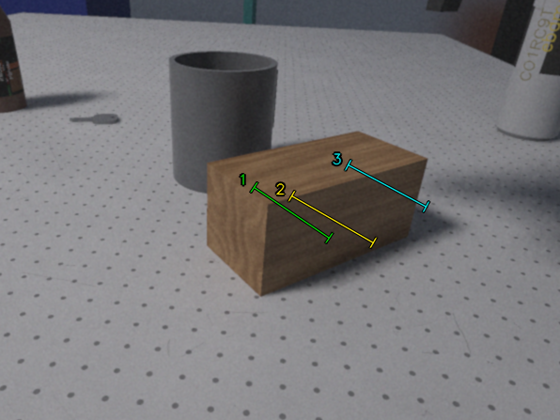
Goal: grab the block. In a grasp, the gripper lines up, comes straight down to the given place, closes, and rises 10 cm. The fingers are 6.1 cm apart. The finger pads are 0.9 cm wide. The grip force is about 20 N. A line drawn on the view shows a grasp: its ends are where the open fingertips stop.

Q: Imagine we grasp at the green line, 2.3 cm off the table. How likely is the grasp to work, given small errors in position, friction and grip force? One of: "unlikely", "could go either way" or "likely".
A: likely
